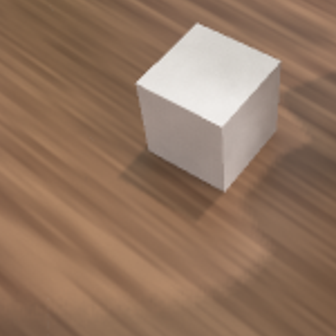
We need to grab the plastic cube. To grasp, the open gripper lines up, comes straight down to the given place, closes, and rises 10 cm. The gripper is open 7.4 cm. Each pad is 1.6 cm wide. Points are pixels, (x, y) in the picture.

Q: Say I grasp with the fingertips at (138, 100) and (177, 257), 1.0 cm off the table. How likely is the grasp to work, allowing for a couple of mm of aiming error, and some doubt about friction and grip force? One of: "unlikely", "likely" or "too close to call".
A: unlikely
